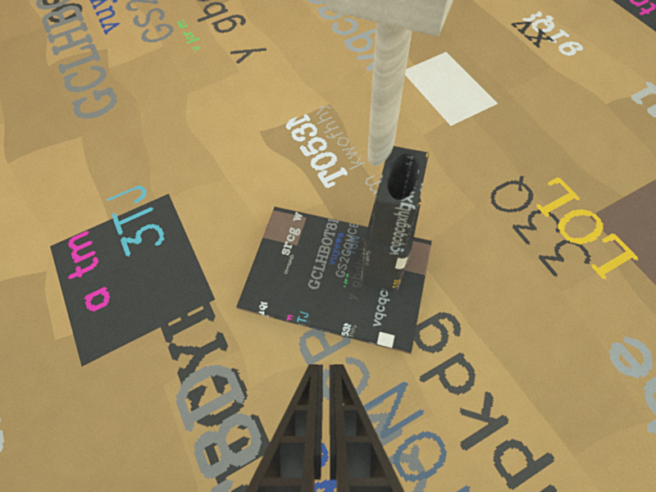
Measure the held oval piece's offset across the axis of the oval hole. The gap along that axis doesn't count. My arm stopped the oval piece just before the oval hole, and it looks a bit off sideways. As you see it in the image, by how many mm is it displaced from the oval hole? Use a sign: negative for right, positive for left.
+7.9 mm

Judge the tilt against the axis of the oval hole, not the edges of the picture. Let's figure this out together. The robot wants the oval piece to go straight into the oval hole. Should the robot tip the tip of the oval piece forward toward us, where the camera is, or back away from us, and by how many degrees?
Forward toward us, 3 degrees.

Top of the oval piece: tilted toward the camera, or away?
Toward

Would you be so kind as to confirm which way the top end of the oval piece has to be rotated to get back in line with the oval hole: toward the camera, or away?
Away

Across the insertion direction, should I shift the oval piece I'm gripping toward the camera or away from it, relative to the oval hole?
I should shift it toward the camera.

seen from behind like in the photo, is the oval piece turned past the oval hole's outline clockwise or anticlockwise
clockwise
